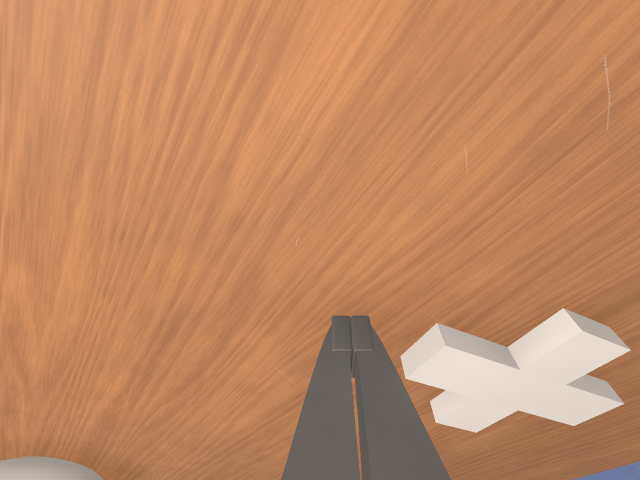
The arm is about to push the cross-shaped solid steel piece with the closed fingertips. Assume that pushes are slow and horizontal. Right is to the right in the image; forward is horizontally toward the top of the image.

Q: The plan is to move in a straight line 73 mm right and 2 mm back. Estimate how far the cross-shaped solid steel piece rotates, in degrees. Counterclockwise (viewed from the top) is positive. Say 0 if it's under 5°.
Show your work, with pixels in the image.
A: The push goes from (349, 329) to (515, 335).
In the image, it goes mostly right.
The center of mass is at (513, 380).
The push's line passes above the center of mass.
Pushing right, above the center of mass, turns it clockwise.
Answer: -24

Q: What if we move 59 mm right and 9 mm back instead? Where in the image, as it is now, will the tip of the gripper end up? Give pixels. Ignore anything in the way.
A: (477, 343)
